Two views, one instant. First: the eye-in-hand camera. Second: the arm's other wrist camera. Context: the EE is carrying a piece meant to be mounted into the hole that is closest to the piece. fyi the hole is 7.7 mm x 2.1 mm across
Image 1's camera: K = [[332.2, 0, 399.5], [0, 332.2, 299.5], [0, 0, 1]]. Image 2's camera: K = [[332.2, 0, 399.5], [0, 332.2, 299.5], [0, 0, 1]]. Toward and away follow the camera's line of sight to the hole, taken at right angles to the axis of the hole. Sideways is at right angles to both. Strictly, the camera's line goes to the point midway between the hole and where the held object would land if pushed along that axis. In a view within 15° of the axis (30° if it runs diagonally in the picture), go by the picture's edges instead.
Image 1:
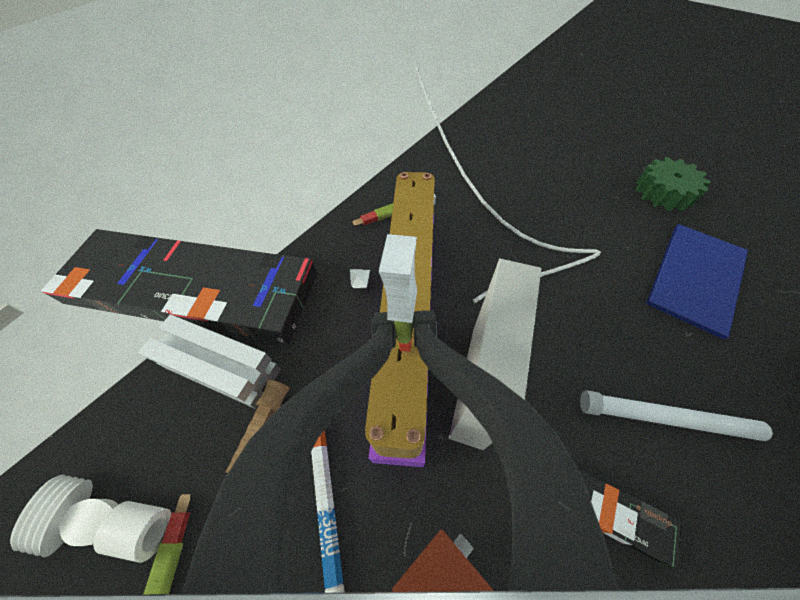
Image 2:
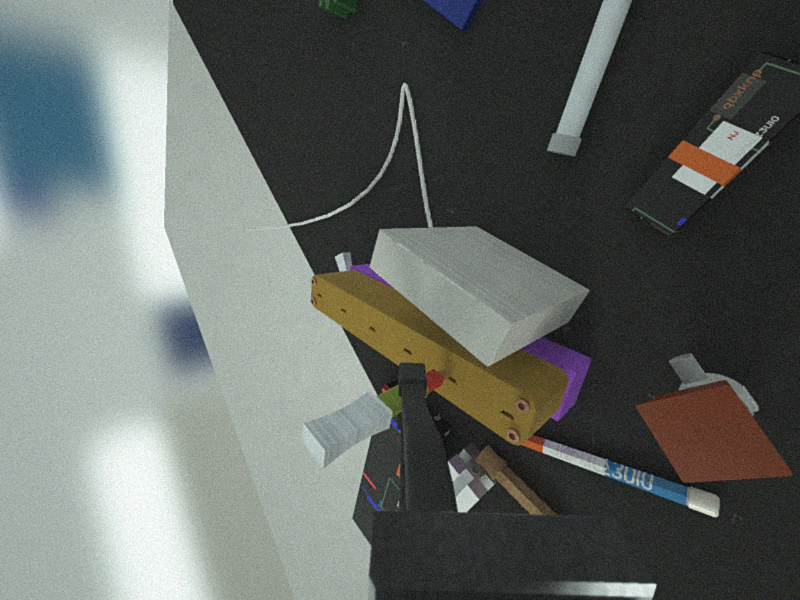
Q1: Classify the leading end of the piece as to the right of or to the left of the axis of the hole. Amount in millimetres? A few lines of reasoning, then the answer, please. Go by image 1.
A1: Tip at (406,350), hole at (399,355)
Gap along the axis ≈ 0.2 mm
Pushed straight in, it lands at (406,350)
Its miss has a component of 7.3 px to the right
Scale that way ≈ 1.91 px/mm
Offset = 7.3 / 1.91 = 3.8 mm
So: right, 3.8 mm
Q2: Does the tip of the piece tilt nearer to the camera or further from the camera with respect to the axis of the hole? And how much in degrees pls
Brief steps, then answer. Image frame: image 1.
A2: If it were straight, the piece would be seen about 23° from end-on
It's seen about 22° from end-on
Its rear end leans 23 - 22 = 1° nearer to the camera, so its tip points further from the camera
So: further, 1°
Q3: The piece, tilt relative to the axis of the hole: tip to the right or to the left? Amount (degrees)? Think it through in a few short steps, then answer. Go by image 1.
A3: Tip at (406,350)
50 mm back along its center line: (402,303)
If it were straight, that would be at (405,300)
The difference has a component of 3.1 px to the left
At about 2.53 px/mm, that's 3.1 / 2.53 = 1.2 mm
Its rear end leans asin(1.2 / 50) = 1° that way, so its tip points to the right
So: right, 1°
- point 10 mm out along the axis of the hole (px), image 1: (399,347)
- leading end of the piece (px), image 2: (448,371)
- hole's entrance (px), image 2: (451,379)
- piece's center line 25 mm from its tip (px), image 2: (416,388)
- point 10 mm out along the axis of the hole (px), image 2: (439,385)
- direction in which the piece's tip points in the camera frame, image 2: [0.71, -0.19, 0.68]
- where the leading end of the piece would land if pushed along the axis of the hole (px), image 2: (448,371)
